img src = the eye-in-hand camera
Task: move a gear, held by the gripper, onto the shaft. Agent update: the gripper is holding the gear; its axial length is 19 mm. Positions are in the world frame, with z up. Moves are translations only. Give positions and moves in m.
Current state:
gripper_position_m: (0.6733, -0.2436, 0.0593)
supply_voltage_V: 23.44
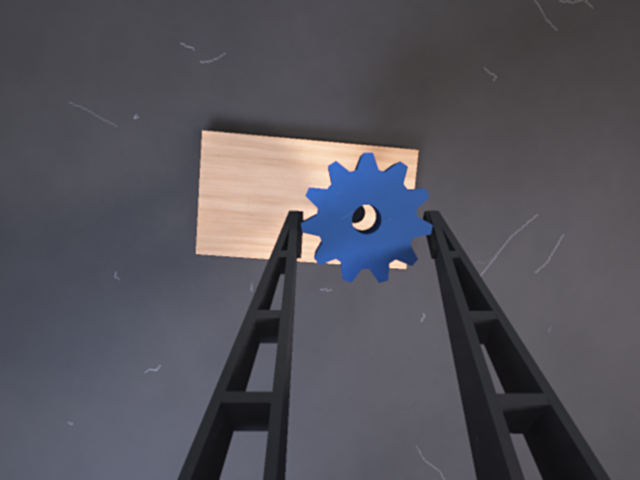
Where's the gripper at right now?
(0.6733, -0.2436, 0.0593)
